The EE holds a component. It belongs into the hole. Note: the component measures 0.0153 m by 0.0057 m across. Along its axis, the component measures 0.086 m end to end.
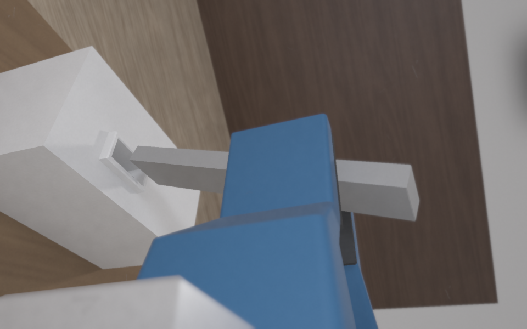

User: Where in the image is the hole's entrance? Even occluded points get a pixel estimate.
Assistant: (131, 162)

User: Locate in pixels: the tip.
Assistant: (147, 165)

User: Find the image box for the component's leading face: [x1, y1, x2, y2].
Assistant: [128, 145, 164, 184]

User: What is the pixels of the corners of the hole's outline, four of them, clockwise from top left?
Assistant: (118, 138), (148, 167), (143, 185), (112, 156)

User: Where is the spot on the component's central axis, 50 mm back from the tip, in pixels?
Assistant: (274, 179)

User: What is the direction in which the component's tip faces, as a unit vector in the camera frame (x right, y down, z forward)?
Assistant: [-0.85, -0.07, 0.52]

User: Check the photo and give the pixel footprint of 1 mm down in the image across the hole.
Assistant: 3.0

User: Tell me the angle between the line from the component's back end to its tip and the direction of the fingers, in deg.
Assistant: 69°

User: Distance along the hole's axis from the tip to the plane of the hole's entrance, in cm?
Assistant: 0.4 cm

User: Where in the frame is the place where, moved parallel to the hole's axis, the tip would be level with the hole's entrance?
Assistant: (137, 167)

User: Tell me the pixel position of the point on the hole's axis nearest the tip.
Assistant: (142, 160)

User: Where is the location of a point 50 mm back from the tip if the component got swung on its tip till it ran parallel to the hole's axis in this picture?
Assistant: (289, 139)

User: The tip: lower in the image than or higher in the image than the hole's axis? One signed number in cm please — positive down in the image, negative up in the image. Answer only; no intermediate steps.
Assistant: 0.2

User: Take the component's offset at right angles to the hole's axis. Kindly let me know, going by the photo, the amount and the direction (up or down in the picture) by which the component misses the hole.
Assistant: Down, 2 mm

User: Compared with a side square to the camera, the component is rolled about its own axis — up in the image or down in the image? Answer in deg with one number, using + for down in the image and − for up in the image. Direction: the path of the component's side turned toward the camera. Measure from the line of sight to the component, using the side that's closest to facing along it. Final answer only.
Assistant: -29

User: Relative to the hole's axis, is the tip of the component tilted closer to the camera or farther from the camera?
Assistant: farther

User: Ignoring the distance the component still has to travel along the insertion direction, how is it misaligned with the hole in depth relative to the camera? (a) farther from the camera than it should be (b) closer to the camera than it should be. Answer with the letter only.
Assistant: a

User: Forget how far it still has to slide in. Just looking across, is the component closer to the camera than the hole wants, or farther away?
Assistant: farther away

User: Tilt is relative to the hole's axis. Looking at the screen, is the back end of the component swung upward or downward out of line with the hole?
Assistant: downward

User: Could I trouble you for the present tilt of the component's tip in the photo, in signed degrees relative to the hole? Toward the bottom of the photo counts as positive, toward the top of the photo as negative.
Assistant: -11°
